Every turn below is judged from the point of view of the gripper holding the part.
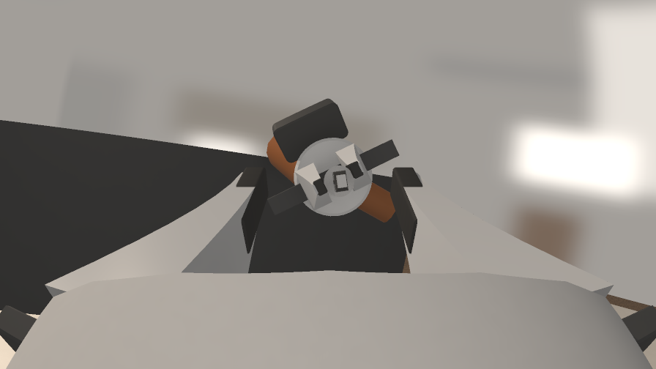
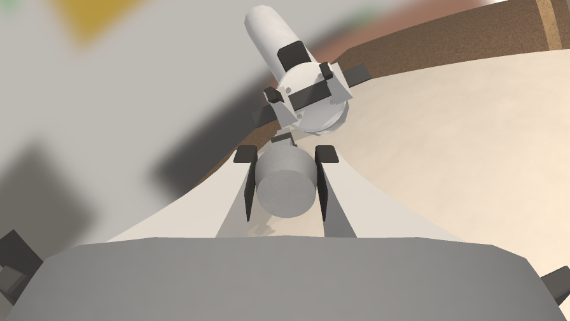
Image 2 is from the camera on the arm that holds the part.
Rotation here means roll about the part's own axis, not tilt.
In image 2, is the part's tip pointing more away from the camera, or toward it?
Away

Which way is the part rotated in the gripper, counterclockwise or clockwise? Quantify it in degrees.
Counterclockwise, 17°
